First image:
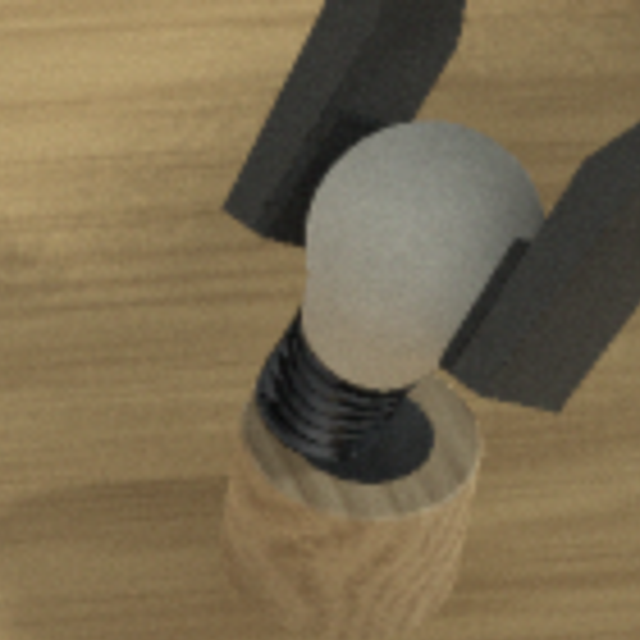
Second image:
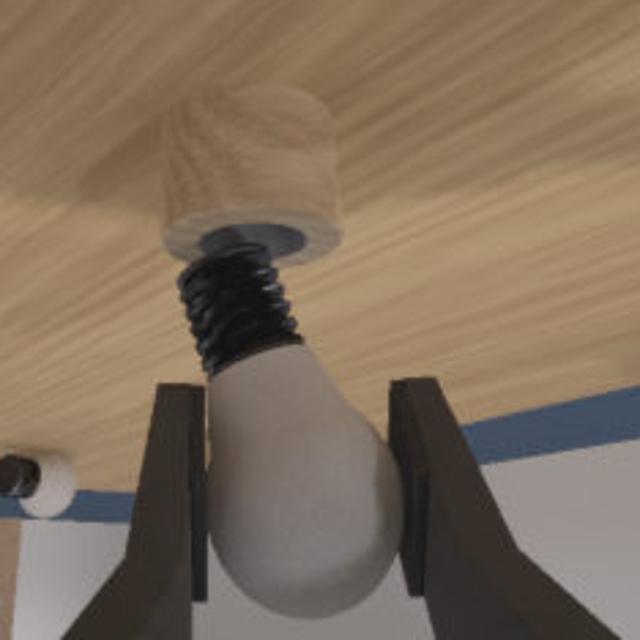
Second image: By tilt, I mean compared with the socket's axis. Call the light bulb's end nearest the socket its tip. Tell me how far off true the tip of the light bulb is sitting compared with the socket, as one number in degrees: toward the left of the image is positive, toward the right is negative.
17°
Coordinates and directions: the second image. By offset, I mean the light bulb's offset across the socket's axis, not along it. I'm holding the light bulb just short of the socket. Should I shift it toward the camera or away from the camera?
I should shift it toward the camera.
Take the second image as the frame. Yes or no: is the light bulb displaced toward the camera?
No
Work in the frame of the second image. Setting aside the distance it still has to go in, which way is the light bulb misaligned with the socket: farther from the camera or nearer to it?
Farther
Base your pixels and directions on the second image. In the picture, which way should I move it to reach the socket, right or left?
right
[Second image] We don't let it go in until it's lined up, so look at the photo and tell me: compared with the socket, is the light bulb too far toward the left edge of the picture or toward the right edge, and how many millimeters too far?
Toward the left edge, 4.1 mm
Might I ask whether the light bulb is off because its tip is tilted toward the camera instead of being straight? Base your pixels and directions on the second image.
No
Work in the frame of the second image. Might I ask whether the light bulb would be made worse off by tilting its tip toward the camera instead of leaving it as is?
No
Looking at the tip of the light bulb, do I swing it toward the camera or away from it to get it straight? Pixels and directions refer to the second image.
Toward
